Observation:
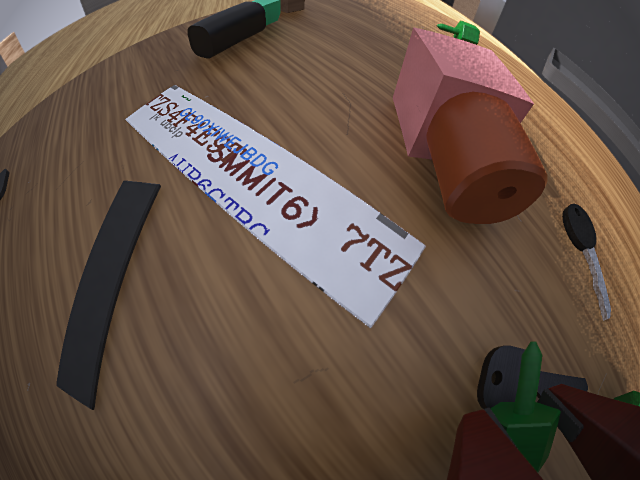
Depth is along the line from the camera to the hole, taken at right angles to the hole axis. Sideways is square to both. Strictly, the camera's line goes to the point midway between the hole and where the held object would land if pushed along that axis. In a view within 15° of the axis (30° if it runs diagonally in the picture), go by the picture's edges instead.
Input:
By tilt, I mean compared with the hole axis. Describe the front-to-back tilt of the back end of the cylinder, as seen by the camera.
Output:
Leaning away from the camera

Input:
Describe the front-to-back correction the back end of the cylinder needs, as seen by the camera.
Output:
Leaning toward the camera

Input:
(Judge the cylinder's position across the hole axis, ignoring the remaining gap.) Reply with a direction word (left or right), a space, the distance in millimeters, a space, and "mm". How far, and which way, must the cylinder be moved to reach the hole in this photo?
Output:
right 2 mm

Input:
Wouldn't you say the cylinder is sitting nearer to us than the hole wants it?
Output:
No

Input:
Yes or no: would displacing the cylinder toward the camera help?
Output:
Yes

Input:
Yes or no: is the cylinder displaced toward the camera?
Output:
No

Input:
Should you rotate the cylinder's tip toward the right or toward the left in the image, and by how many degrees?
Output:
Toward the left, 11°

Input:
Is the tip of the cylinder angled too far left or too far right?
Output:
Too far right
